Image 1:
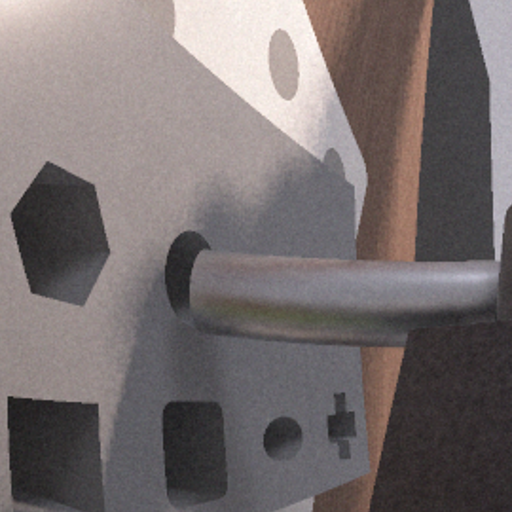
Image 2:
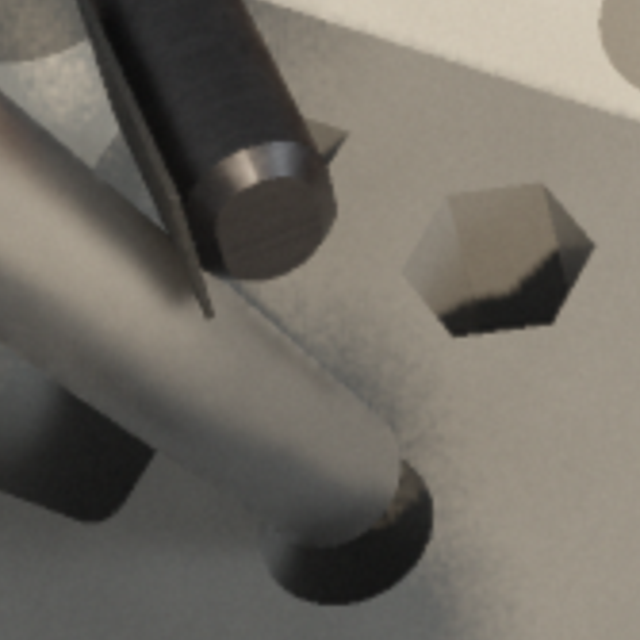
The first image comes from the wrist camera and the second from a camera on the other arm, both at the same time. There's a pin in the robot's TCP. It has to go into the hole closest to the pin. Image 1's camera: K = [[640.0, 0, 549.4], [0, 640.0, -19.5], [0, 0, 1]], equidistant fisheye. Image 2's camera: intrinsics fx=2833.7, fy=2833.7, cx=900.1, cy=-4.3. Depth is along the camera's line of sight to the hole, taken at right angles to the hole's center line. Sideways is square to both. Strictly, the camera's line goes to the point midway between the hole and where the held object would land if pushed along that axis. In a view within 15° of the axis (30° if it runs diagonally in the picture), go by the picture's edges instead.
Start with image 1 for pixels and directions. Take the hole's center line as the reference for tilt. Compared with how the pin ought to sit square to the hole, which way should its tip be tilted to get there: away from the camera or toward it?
Away from the camera

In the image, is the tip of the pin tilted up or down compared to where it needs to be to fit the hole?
up

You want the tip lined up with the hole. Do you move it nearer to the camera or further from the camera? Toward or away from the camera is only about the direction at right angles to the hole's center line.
further

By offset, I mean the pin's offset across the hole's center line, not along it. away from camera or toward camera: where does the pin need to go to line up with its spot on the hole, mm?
away from camera, 2.7 mm

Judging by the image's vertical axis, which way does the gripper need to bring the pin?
Up

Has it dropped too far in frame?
Yes
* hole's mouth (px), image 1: [193, 279]
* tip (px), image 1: [204, 291]
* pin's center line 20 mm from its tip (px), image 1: [331, 302]
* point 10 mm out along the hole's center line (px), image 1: [246, 280]
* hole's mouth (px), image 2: [346, 524]
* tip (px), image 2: [328, 473]
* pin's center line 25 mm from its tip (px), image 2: [222, 392]
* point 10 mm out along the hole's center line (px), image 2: [324, 471]
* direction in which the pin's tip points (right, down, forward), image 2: [0.16, 0.41, 0.90]
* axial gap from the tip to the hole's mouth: 3.9 mm
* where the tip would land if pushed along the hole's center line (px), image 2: [336, 493]
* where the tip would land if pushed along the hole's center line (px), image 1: [184, 290]
